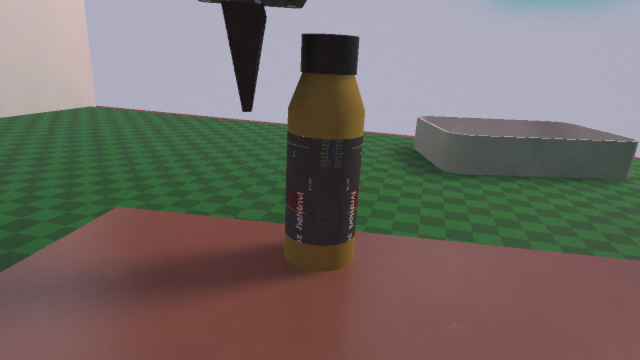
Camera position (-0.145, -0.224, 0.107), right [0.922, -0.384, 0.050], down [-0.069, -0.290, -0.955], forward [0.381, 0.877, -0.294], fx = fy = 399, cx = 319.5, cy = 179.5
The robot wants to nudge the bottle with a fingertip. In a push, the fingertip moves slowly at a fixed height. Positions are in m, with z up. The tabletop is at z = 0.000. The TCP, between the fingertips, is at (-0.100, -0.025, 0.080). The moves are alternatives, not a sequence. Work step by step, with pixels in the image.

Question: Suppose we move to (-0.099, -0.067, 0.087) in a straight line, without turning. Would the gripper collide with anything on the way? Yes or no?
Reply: Path of the gripper's tip: (247, 110) to (272, 108)
Height above the table: 0.080 m to 0.087 m
Nothing is in the way.
Answer: No

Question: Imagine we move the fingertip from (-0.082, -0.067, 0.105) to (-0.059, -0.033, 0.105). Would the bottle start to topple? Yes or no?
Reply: Center of mass: (323, 164)
Path: (312, 61) to (331, 61)
The push is 0.105 m up, and the edge of the base is 0.020 m past the center of mass.
Tipping takes table friction over about 0.2, and most tables have more.
Answer: Yes
